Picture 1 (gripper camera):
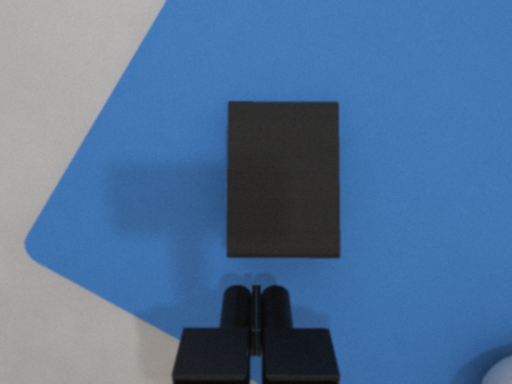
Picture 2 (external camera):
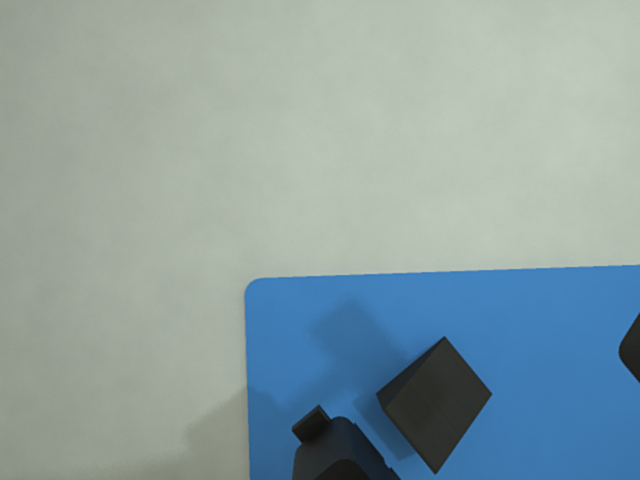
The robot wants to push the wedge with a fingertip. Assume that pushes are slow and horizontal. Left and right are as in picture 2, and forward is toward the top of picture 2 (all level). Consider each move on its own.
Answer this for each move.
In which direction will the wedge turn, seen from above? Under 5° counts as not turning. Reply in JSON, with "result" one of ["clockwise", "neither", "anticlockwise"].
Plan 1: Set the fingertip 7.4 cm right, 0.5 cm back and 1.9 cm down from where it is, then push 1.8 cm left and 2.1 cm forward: {"result": "anticlockwise"}
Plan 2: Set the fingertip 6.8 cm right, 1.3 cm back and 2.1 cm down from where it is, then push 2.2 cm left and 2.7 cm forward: {"result": "neither"}
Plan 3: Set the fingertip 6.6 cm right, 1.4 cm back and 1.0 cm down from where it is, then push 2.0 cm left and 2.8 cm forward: {"result": "neither"}
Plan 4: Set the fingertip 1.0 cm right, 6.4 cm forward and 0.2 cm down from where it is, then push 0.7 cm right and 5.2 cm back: {"result": "anticlockwise"}
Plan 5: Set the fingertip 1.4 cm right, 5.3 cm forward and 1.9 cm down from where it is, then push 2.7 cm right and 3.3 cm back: {"result": "neither"}
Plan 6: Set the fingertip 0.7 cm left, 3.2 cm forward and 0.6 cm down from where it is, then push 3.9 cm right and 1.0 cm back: {"result": "anticlockwise"}
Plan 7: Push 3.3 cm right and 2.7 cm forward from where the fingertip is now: {"result": "clockwise"}
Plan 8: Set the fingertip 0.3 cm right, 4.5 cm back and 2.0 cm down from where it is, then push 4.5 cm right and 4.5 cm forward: {"result": "anticlockwise"}
